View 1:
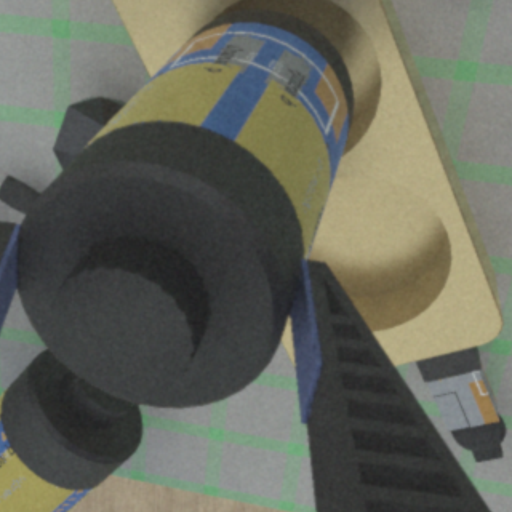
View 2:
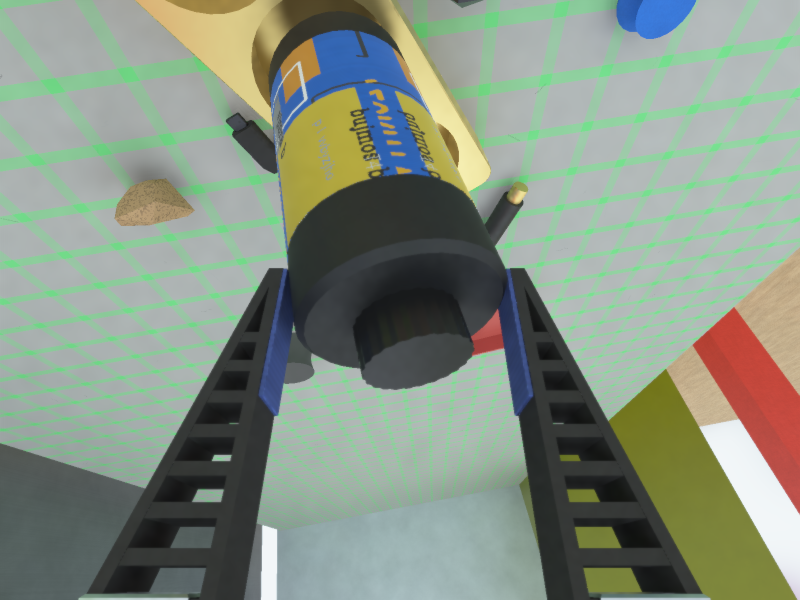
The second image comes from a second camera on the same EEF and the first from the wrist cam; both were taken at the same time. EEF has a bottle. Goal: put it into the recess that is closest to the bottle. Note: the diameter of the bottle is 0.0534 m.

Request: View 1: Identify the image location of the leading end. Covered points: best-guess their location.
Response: (259, 101)
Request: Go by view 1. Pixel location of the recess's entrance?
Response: (282, 87)
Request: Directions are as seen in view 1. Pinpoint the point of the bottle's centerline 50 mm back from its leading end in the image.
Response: (218, 170)
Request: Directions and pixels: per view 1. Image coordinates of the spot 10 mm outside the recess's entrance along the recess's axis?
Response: (278, 98)
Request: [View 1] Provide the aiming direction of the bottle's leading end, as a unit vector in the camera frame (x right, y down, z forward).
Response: [0.31, -0.48, 0.82]
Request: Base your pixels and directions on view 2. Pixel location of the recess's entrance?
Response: (325, 72)
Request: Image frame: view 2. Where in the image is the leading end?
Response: (339, 86)
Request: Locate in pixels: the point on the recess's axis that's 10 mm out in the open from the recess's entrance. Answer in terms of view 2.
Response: (326, 85)
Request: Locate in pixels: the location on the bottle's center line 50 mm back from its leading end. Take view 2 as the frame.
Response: (362, 166)
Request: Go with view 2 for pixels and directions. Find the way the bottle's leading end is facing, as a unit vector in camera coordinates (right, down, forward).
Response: [-0.23, -0.80, 0.55]
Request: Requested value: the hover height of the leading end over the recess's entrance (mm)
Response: 12.9 mm
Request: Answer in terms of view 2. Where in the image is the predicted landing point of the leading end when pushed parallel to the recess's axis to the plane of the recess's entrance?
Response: (336, 69)
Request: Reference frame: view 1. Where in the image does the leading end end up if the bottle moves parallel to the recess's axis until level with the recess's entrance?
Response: (265, 86)
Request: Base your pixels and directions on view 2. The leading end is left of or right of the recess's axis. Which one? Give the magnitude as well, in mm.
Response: right, 4.9 mm
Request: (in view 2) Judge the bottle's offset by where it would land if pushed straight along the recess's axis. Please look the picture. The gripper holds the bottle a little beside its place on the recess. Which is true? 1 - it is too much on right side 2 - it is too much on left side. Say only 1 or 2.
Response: 1
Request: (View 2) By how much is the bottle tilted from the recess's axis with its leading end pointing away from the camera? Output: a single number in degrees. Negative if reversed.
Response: 0
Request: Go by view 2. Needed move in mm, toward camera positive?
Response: -0.7 mm
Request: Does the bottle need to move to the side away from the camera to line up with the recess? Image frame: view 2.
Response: Yes
